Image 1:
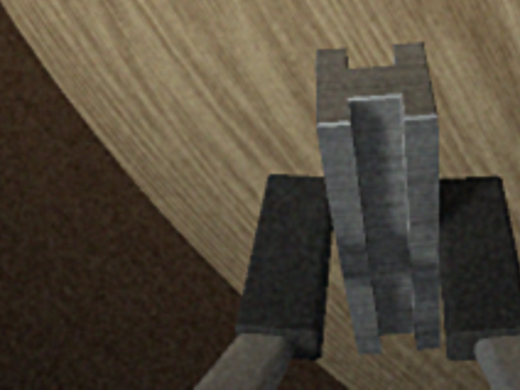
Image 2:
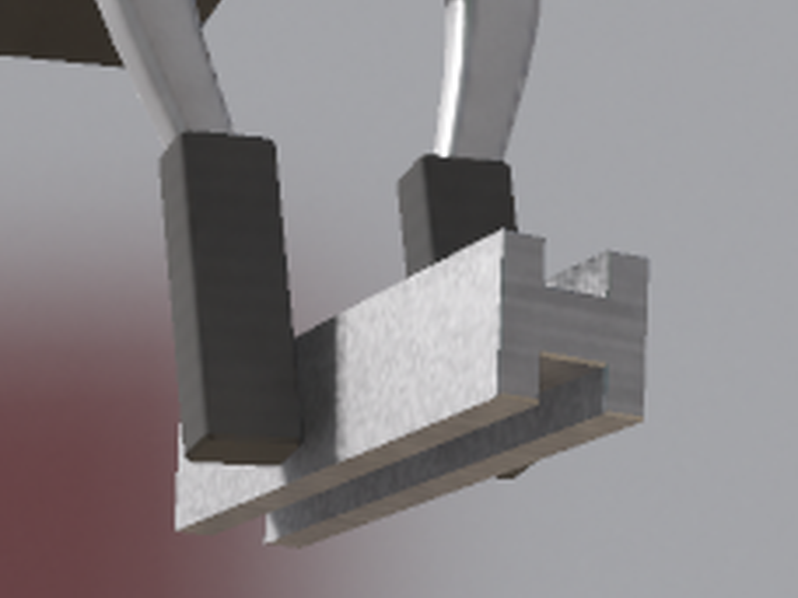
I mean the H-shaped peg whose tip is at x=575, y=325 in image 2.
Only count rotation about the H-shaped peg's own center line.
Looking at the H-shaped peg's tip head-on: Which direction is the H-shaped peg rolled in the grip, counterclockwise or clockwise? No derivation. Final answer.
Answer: Clockwise
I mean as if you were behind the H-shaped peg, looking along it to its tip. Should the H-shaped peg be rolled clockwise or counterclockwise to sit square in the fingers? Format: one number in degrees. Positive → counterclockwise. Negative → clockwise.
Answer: -5
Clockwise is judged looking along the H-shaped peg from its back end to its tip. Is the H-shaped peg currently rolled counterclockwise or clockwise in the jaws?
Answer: Counterclockwise
